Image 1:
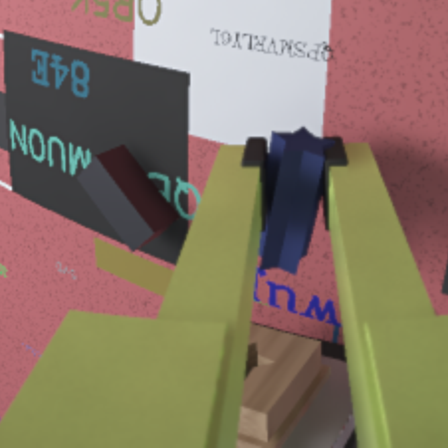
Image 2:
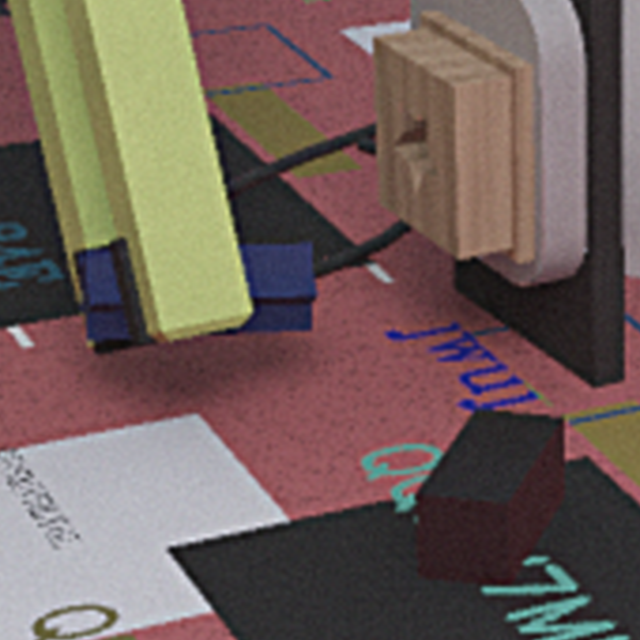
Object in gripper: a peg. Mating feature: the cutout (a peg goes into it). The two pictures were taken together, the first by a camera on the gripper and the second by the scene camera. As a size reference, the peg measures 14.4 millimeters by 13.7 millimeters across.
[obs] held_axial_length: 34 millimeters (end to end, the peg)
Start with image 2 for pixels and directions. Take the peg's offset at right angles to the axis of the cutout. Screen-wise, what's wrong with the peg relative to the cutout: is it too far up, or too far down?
It's too far down on the screen.
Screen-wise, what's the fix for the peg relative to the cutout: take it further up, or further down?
Take it further up on the screen.
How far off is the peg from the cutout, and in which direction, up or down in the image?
18 mm down
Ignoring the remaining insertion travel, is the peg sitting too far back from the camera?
Yes.
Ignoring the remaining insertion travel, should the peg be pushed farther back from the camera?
No.
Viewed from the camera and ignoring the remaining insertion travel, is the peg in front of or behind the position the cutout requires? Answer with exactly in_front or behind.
behind
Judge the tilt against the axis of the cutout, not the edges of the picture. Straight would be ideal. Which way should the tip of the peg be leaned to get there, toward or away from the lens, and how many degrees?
Away from the lens, 11°
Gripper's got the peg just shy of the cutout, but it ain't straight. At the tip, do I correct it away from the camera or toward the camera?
Away
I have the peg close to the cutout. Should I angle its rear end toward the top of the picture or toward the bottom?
Bottom
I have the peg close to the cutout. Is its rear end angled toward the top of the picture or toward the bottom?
Top
